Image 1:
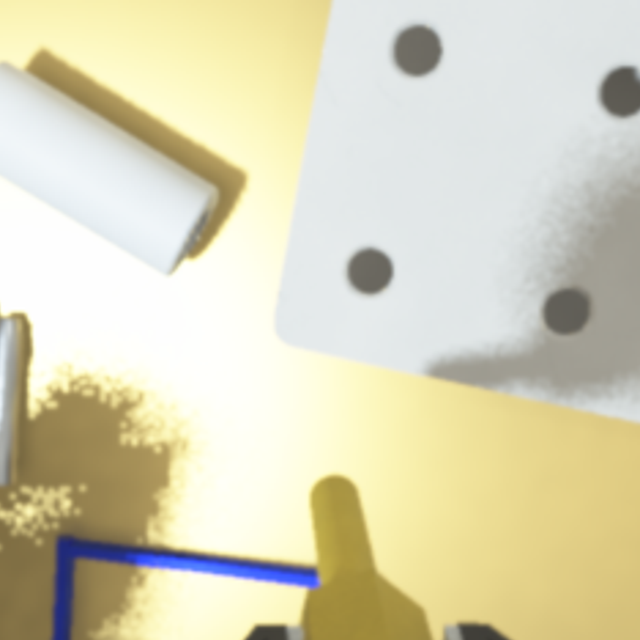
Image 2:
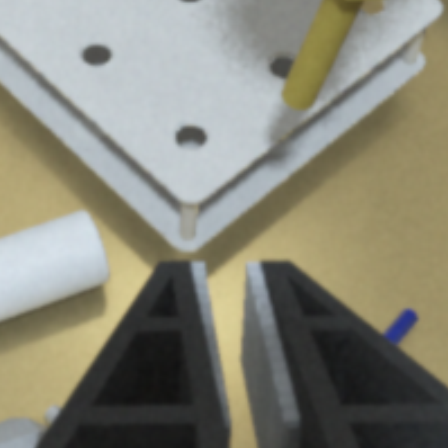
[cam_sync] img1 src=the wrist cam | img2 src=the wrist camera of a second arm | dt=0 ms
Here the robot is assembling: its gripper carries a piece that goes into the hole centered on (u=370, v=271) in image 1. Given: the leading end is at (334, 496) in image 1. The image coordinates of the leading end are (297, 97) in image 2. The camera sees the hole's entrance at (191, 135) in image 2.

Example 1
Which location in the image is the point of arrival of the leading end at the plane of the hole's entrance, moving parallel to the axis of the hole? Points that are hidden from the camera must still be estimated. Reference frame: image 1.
(346, 430)

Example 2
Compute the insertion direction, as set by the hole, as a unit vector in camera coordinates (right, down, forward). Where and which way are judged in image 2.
[0.00, 0.60, 0.80]

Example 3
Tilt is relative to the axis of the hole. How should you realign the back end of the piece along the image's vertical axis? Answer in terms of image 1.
Tilt it up

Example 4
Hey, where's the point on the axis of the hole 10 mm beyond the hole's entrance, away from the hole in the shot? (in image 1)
(368, 277)

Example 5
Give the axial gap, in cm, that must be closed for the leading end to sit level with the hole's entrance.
4.81 cm

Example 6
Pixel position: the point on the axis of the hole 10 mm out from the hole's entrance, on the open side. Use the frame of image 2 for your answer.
(192, 114)

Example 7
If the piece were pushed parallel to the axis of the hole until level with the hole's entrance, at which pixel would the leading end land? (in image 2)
(277, 201)

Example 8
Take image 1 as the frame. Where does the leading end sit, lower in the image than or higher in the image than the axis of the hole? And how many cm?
3.32 cm lower

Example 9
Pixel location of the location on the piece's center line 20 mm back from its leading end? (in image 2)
(321, 45)

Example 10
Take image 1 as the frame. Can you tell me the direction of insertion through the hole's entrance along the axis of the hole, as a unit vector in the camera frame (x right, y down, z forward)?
[0.11, -0.27, 0.96]

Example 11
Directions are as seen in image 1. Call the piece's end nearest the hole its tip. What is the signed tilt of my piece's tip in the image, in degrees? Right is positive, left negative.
-8°

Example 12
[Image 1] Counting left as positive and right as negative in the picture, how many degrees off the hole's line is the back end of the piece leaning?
-8°

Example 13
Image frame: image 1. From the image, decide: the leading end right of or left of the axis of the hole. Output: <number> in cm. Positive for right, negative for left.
-0.41

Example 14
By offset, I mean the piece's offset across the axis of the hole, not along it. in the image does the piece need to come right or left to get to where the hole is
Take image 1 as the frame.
right

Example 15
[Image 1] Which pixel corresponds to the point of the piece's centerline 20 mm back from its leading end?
(343, 548)
